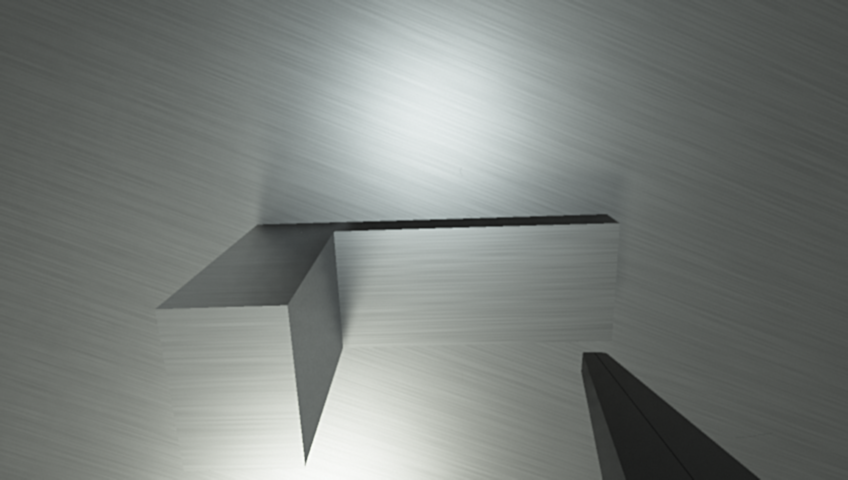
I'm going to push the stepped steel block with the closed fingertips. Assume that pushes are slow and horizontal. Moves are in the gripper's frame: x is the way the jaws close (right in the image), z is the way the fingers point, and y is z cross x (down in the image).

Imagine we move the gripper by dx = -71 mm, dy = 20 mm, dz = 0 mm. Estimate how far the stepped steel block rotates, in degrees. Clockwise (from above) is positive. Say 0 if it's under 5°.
6

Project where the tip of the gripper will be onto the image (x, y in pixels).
[288, 435]

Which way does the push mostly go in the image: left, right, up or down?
left

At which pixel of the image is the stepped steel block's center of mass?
[356, 306]

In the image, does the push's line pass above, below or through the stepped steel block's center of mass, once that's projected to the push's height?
Below it
